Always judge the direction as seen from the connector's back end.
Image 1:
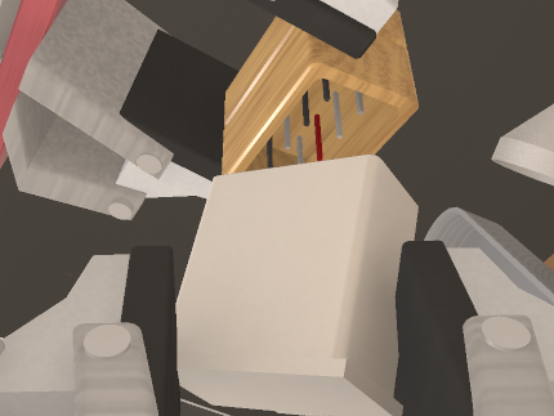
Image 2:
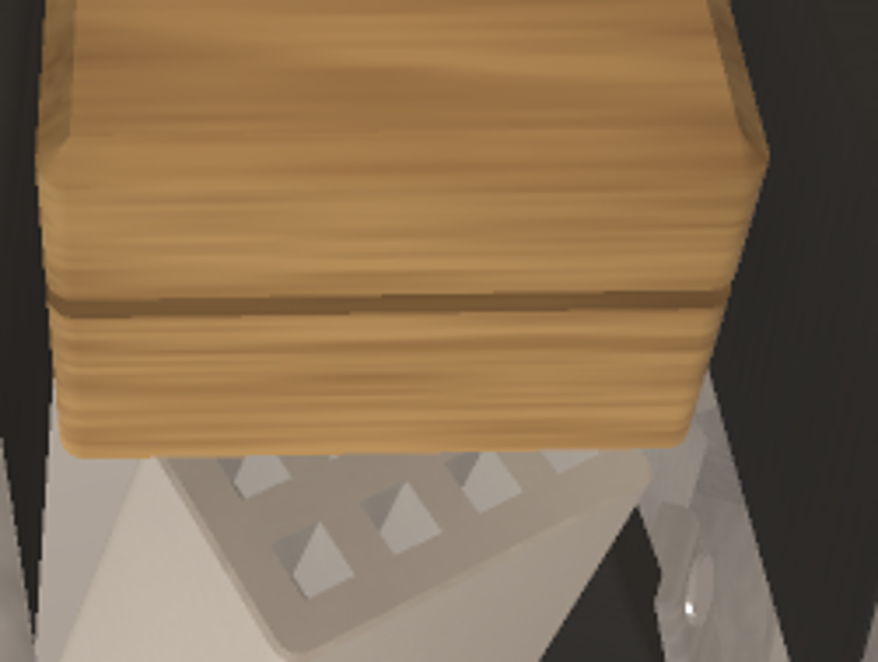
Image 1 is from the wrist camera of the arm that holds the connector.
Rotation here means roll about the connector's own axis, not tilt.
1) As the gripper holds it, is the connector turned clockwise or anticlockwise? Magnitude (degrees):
Anticlockwise, 35.4°
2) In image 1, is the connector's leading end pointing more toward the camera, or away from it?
Away
